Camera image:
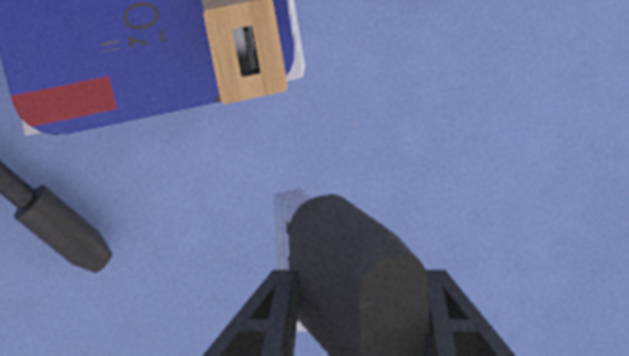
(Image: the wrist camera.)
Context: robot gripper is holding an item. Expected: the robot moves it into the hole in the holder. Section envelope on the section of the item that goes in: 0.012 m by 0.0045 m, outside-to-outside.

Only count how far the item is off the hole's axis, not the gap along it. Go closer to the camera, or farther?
Closer.
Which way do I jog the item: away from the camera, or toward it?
toward
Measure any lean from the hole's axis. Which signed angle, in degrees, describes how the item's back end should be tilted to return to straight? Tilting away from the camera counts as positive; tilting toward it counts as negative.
+4.2°
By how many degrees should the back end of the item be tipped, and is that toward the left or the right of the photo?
16.8°, toward the left.
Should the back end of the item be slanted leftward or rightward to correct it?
It should be slanted leftward.
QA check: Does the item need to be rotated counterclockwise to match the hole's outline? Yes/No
Yes
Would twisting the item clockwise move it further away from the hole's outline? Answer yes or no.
Yes
